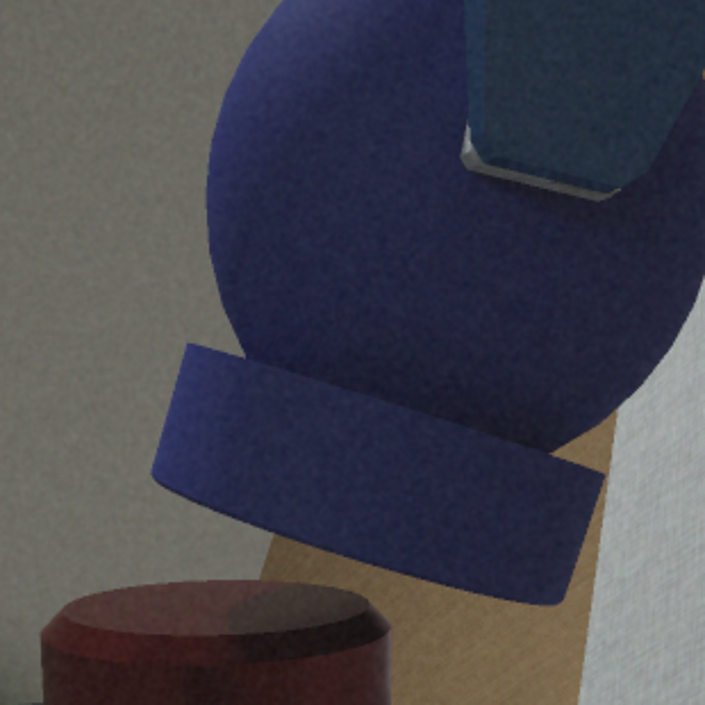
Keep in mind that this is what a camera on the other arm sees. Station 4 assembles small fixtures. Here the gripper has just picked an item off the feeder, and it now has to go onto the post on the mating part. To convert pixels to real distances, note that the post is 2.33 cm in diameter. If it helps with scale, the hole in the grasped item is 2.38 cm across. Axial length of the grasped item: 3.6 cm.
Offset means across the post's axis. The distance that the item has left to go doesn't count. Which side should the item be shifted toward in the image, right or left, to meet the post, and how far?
Left, 9.4 mm
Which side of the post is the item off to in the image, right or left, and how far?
Right, 9.4 mm
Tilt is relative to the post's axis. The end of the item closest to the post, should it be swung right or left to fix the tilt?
It should be swung right.
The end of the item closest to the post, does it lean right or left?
It leans left.
